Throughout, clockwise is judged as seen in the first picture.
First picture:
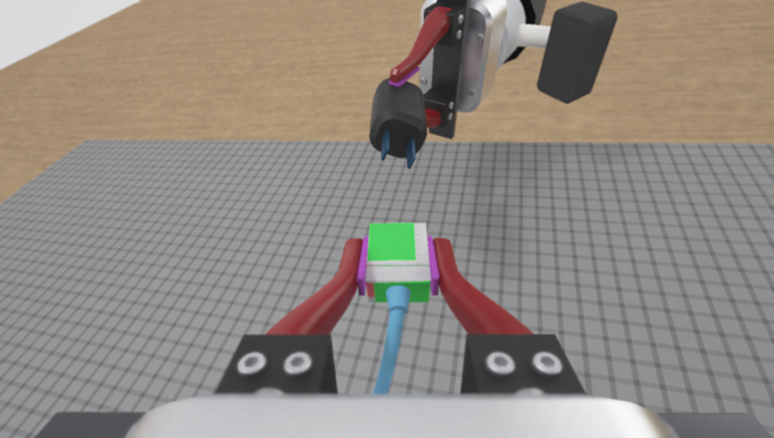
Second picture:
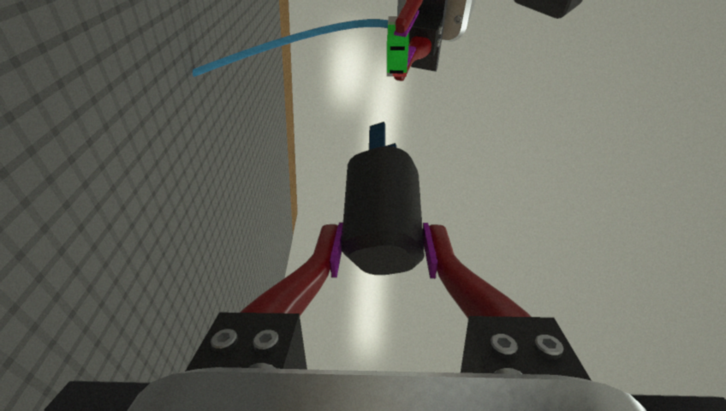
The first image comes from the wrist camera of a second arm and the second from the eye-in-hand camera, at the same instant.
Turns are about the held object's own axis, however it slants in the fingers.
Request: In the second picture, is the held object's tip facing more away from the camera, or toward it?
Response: away

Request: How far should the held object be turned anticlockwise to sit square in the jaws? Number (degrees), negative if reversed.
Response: 22.0
